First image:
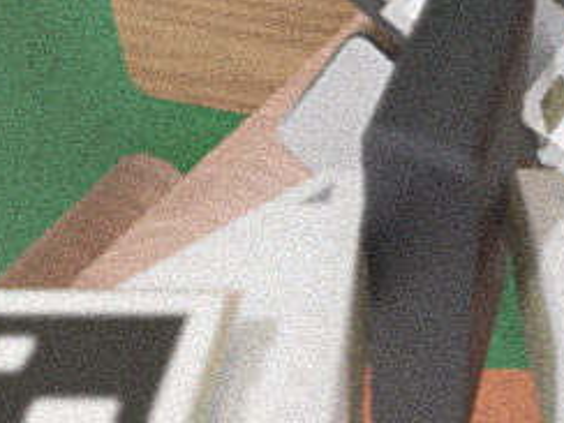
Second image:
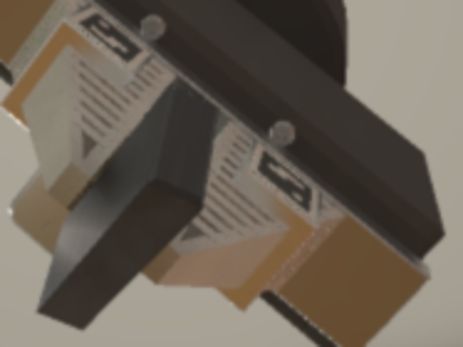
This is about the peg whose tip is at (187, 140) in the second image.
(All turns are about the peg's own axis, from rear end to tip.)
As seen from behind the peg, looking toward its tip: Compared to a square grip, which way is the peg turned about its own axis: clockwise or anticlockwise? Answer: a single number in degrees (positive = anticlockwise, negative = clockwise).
-20
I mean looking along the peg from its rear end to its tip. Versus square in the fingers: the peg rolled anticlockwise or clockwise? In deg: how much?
clockwise, 20°
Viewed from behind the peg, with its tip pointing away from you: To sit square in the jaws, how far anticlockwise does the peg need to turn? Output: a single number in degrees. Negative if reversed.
20
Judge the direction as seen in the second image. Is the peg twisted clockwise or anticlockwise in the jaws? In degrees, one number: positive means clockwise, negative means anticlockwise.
-20
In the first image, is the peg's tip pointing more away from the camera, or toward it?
away
